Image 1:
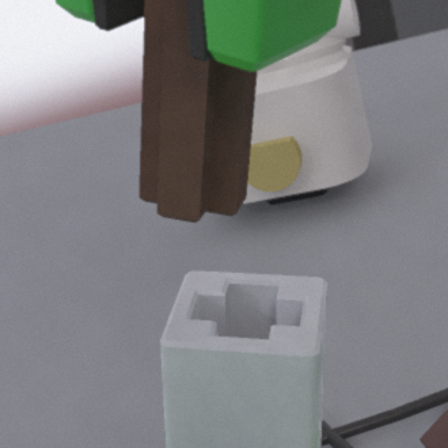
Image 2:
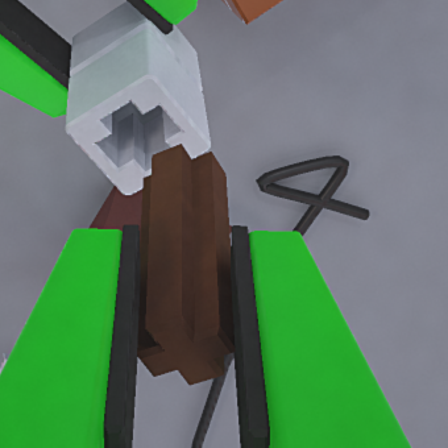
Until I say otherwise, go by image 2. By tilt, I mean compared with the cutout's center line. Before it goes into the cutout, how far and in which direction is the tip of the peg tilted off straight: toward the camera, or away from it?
3° toward the camera
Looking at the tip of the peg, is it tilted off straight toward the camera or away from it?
Toward
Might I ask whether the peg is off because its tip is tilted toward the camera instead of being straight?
Yes
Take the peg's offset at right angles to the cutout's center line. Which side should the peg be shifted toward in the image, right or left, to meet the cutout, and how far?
Left, 5.2 mm
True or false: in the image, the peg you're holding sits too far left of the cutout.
False
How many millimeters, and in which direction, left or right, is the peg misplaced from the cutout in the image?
5.2 mm, right
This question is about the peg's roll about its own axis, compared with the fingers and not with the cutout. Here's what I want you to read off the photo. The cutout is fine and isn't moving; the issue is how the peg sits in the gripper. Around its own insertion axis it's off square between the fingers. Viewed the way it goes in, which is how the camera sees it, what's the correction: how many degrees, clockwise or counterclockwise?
27 degrees clockwise
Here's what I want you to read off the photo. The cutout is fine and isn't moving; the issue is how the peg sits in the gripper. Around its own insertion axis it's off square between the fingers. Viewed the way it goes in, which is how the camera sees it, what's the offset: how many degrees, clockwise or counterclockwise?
27 degrees counterclockwise
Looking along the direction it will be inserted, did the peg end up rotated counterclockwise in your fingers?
Yes
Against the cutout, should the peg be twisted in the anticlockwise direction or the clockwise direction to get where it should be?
anticlockwise
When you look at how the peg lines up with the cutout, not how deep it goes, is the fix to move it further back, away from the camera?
Yes
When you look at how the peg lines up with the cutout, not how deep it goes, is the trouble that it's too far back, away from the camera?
No
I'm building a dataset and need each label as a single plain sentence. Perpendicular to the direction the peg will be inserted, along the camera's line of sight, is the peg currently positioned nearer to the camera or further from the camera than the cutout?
It is positioned nearer to the camera.
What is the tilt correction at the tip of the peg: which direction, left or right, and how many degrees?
Left, 4°
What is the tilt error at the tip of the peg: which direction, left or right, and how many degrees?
Right, 4°
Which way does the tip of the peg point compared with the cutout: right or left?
Right
